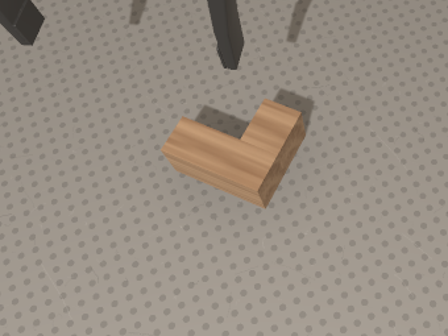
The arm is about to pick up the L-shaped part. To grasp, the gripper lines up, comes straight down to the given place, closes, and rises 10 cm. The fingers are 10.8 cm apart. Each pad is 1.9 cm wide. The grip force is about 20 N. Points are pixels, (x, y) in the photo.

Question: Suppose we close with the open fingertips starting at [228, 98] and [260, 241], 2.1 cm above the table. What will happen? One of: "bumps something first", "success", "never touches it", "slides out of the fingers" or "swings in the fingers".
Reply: success
